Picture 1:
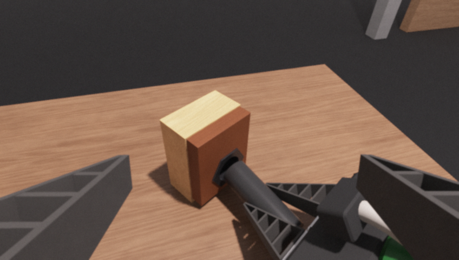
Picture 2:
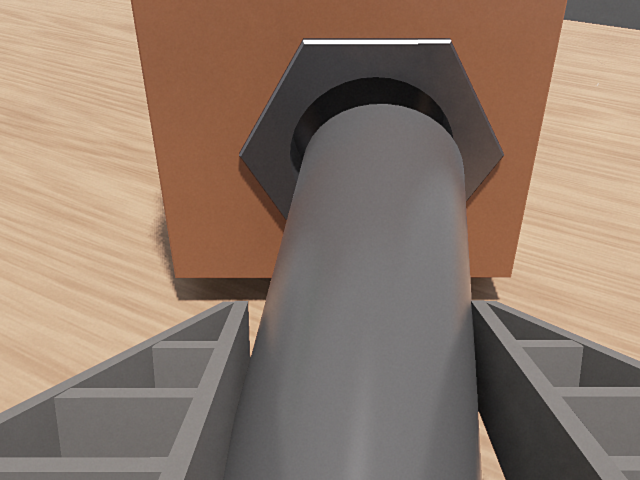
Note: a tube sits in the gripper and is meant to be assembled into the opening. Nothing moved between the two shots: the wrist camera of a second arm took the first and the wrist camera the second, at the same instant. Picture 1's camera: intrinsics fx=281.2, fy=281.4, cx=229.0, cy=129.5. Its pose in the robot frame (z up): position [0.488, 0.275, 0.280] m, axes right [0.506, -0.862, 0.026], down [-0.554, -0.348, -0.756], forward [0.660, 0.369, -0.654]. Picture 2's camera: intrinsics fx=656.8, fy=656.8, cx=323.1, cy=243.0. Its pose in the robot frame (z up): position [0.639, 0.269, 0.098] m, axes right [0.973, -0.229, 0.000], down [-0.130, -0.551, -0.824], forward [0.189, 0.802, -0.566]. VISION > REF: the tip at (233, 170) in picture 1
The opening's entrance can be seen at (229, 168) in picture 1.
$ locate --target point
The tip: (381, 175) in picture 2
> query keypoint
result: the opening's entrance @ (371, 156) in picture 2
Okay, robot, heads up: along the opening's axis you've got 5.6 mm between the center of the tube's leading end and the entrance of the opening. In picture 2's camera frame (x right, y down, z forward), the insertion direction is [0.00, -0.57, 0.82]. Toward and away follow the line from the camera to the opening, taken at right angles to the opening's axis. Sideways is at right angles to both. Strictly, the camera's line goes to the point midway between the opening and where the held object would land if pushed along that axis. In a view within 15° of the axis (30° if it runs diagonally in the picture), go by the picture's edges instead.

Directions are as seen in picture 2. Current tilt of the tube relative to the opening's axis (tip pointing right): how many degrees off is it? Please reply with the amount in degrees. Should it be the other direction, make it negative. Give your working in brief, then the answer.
Tip at (381, 175)
50 mm back along its center line: (359, 397)
If it were straight, that would be at (412, 368)
The difference has a component of 57.6 px left
At about 7.83 px/mm, that's 57.6 / 7.83 = 7.4 mm
Its rear end leans asin(7.4 / 50) = 9° that way, so its tip points right
Answer: 9

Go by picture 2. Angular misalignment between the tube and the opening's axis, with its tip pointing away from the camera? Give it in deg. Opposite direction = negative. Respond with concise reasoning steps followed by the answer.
If it were straight, the tube would be seen about 29° from end-on
It's seen about 35° from end-on
Its rear end leans 35 - 29 = 6° away from the camera, so its tip points toward the camera
Answer: -6

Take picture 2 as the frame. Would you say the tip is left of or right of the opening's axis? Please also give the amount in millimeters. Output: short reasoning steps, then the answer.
Tip at (381, 175), opening at (371, 156)
Gap along the axis ≈ 5.6 mm
Pushed straight in, it lands at (379, 161)
Its miss has a component of 6.9 px right
Scale that way ≈ 5.18 px/mm
Offset = 6.9 / 5.18 = 1.3 mm
Answer: Right, 1.3 mm

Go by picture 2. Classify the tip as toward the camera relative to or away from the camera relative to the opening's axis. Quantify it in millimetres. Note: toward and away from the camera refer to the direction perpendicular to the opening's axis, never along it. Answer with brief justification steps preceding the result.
Picture 2: tip at (381, 175), opening at (371, 156)
Picture 1: tip at (233, 170), opening at (229, 168)
Let g be the gap along the axis, d the offset away from picture 2's camera, and s the offset to the right in picture 2
s ≈ 1.3 mm
In picture 2 it looks 3.9 mm out along the axis: 0.46 g + 0.89 d - 0.01 s = 3.9
In picture 1 it looks 5.9 mm out along the axis: 0.9 g + 0.41 d + 0.17 s = 5.9
Solving: g = 5.6 mm, d = 1.5 mm
Answer: Away, 1.5 mm
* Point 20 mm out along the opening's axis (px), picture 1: (242, 178)
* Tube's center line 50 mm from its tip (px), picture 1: (264, 203)
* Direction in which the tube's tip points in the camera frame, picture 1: [-0.62, -0.61, 0.49]
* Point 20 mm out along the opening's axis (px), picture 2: (379, 210)
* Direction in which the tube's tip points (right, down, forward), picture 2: [0.13, -0.66, 0.74]
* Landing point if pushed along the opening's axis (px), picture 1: (230, 168)
